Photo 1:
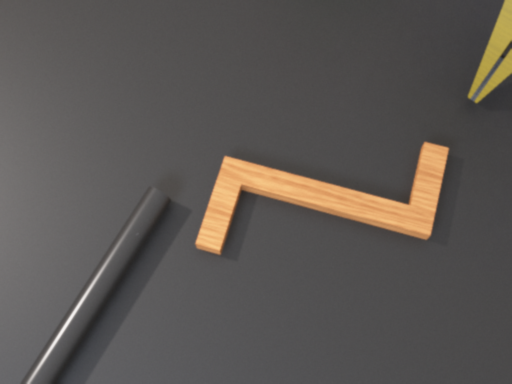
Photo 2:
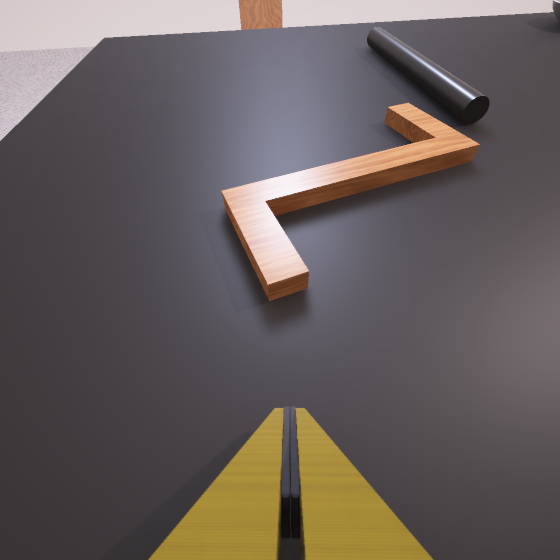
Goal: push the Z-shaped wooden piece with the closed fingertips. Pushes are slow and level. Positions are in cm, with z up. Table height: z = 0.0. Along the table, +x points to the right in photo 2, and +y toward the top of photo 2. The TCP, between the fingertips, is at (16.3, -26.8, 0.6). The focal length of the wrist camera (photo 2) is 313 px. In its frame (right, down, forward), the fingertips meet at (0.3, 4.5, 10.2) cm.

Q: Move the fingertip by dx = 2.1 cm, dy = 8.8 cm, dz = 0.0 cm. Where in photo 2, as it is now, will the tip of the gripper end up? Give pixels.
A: (327, 234)

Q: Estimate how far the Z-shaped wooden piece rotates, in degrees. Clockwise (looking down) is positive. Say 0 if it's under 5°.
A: 0

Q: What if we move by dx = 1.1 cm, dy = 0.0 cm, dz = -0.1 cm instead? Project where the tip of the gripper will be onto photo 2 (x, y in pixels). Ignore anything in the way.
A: (322, 420)

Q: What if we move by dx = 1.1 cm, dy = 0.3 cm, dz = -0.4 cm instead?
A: (321, 413)
